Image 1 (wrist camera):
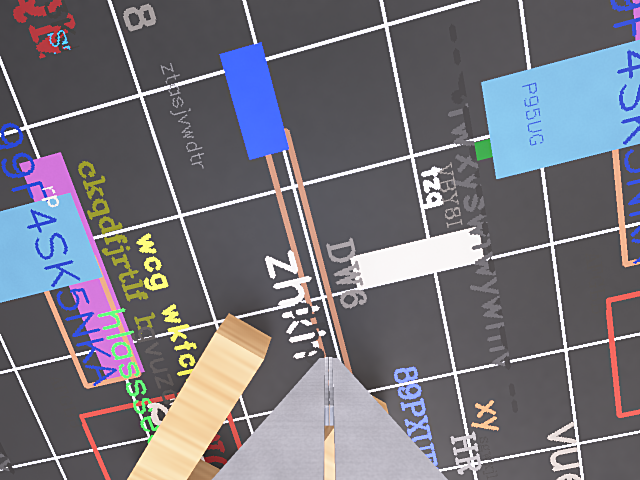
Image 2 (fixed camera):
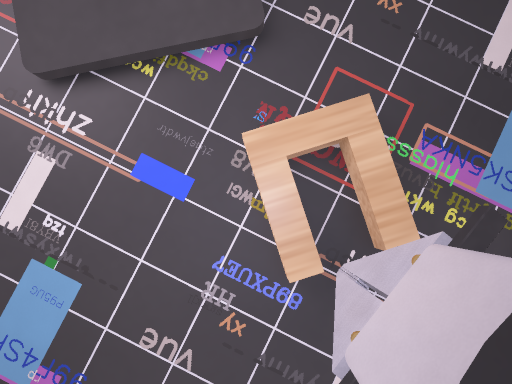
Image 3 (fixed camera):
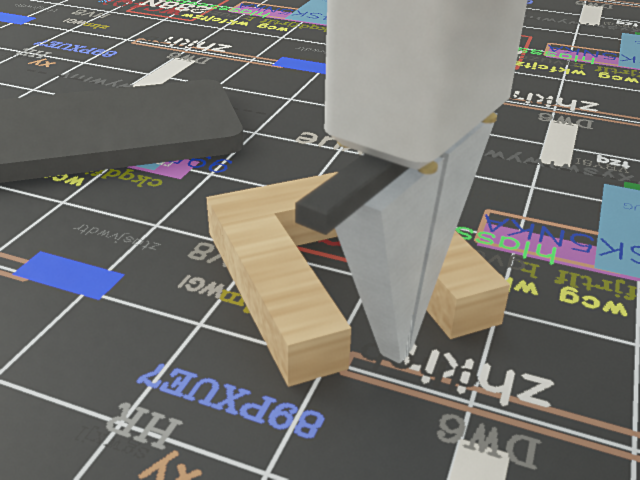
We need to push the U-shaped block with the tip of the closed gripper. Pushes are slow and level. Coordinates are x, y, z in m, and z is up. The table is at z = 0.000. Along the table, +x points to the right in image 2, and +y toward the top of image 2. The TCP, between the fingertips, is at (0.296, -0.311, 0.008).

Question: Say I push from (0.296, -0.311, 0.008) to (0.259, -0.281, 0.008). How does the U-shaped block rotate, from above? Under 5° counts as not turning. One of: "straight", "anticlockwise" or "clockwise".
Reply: clockwise
